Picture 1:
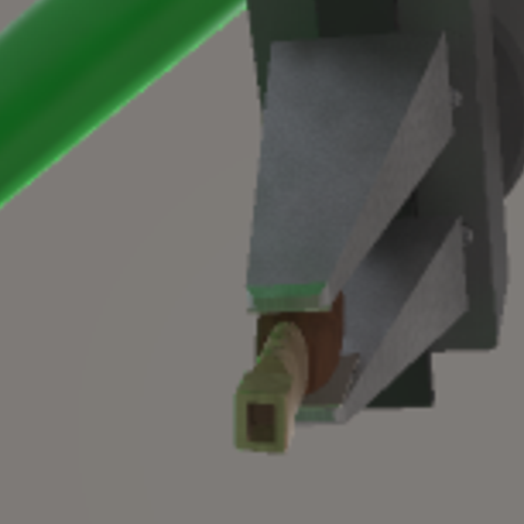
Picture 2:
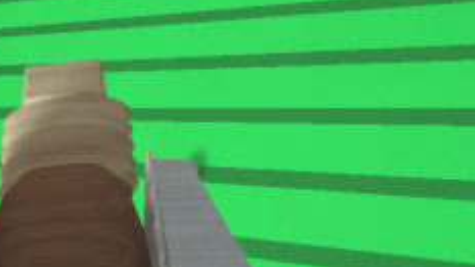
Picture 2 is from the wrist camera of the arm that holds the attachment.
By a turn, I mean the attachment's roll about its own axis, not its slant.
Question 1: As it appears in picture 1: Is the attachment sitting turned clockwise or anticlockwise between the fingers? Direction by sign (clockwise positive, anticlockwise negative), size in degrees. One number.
8
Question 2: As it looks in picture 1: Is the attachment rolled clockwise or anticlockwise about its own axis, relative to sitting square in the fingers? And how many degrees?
clockwise, 8°
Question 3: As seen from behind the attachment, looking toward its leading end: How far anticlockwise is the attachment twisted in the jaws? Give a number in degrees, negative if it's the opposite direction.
8
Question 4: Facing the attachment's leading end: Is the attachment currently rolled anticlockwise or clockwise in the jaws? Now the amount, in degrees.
clockwise, 8°
